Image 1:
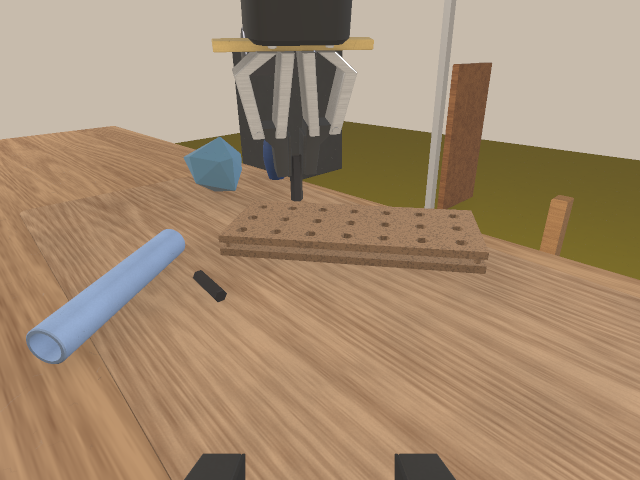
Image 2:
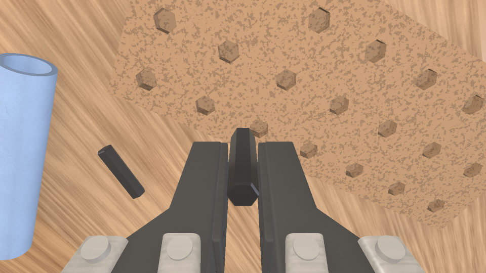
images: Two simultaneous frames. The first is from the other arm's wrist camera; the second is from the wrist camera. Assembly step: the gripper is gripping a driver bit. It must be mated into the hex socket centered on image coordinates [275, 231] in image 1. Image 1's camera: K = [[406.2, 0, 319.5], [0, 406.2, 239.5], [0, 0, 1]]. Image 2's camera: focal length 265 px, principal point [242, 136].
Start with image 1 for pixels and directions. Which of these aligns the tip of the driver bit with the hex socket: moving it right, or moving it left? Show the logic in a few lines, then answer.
Leading end at [297, 200], hex socket at [275, 231]
Gap along the axis ≈ 25.2 mm
Pushed straight in, it lands at [298, 230]
Its miss has a component of 22.6 px right
Scale that way ≈ 1.29 px/mm
Offset = 22.6 / 1.29 = 17.5 mm
Answer: left
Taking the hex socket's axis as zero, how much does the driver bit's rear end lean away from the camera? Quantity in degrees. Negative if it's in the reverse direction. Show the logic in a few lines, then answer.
If it were straight, the driver bit would be seen about 71° from end-on
It's seen about 71° from end-on
Its rear end leans 71 - 71 = 0°
Answer: 0
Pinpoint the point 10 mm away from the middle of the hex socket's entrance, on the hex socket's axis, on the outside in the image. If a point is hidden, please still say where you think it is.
[275, 219]
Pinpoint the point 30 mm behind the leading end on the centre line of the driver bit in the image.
[295, 160]
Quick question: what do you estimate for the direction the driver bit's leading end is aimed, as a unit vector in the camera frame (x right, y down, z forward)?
[0.02, 0.91, 0.42]
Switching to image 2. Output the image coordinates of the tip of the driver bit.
[243, 136]
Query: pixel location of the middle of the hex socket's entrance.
[205, 105]
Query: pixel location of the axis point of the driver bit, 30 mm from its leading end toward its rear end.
[243, 185]
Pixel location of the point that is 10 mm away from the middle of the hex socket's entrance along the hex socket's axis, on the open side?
[202, 113]
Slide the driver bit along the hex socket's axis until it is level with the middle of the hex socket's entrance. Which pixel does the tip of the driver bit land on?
[243, 112]
